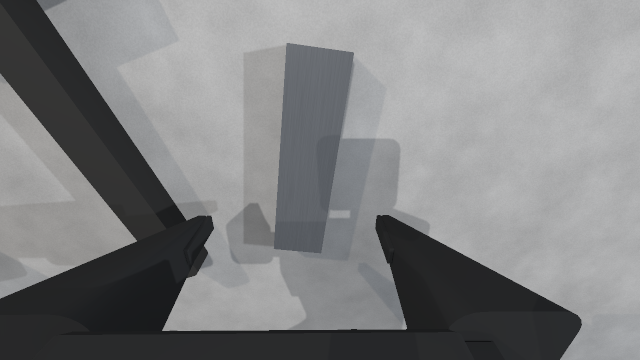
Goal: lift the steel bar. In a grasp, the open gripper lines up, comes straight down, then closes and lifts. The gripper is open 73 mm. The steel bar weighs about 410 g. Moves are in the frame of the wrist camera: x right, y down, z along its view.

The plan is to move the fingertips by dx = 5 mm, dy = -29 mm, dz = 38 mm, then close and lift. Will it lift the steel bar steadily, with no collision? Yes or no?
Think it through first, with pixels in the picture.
Open fingertips: (247, 162) and (369, 162)
Their height above the table: 6 mm
Way in: clear.
The fingers overlap it by 8 mm from their tips.
Width at the pads: 32 mm
Once gripped, the pads press on it about 5° from head-on.
Weight: about 410 g
Center of mass: (307, 163), 1 mm horizontally from the middle of where it's gripped
The pads can hold that.
Answer: Yes
